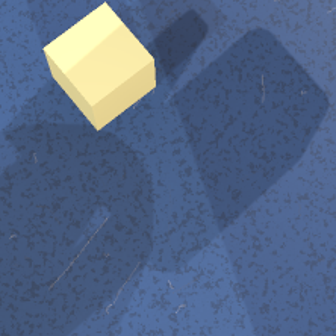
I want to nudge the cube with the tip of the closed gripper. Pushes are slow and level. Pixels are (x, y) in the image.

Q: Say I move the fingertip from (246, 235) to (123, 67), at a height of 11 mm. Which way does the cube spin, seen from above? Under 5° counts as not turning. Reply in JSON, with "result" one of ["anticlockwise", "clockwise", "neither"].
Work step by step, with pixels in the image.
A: In the image, it goes mostly up.
The center of mass is at (101, 68).
The push's line passes right of the center of mass.
Pushing up, right of the center of mass, turns it counterclockwise.
Answer: {"result": "anticlockwise"}
